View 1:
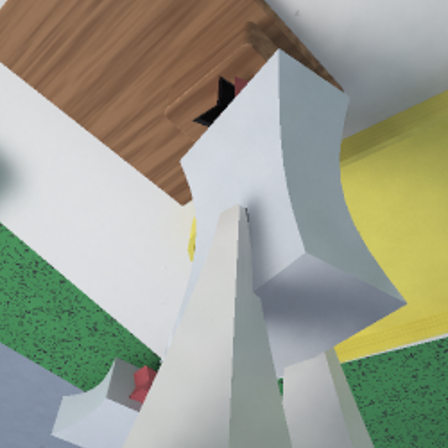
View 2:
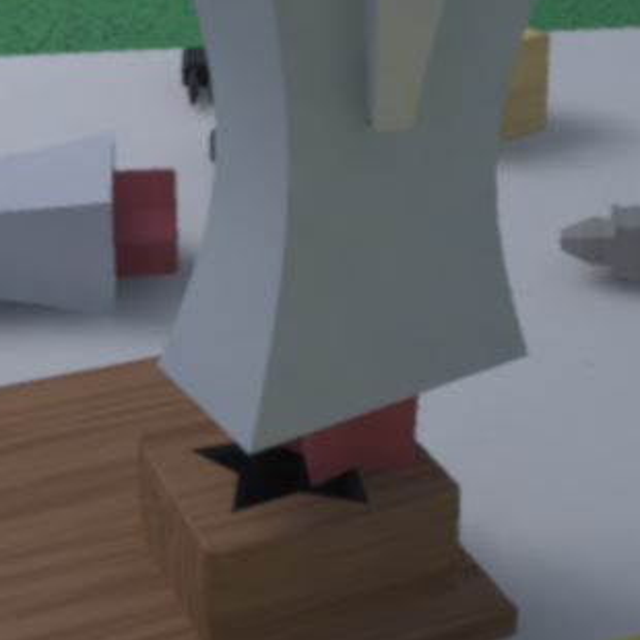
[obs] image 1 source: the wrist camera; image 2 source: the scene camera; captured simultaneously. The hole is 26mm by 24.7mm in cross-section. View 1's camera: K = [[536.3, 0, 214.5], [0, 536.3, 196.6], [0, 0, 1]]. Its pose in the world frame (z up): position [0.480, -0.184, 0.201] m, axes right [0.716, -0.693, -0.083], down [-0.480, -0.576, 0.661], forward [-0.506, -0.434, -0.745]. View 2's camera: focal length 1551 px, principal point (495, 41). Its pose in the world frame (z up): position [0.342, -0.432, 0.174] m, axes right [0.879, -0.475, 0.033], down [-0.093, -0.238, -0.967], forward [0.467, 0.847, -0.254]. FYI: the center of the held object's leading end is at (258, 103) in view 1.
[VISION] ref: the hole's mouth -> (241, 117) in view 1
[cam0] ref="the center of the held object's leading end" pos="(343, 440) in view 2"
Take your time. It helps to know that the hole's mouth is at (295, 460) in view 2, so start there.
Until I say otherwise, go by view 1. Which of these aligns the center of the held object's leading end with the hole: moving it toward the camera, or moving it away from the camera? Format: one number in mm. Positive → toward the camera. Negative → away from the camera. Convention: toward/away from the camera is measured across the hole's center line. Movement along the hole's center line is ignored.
-5.7
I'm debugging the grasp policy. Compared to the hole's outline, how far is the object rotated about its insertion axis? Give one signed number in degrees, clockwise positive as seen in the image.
-11°
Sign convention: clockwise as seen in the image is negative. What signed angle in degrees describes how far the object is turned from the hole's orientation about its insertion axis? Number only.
11
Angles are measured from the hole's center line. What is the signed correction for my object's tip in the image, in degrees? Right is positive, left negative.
4°
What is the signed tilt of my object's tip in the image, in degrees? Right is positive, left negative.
-4°
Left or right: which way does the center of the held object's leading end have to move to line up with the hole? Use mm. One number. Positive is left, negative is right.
4.9
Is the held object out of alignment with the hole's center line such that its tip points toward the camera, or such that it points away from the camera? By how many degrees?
3° toward
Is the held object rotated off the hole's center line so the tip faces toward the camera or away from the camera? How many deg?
3° toward
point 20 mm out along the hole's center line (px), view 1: (238, 156)
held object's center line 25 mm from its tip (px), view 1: (261, 158)
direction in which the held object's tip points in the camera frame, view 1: [0.02, -0.71, 0.71]
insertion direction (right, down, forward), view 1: [0.08, -0.66, 0.75]
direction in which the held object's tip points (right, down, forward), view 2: [-0.08, 0.94, 0.32]
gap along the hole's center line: 1.0 mm
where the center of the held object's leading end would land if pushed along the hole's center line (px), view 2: (343, 446)
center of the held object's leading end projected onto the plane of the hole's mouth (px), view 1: (258, 101)
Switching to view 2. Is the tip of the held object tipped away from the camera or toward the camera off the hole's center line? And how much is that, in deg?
5° away
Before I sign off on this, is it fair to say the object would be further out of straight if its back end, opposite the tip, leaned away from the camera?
No
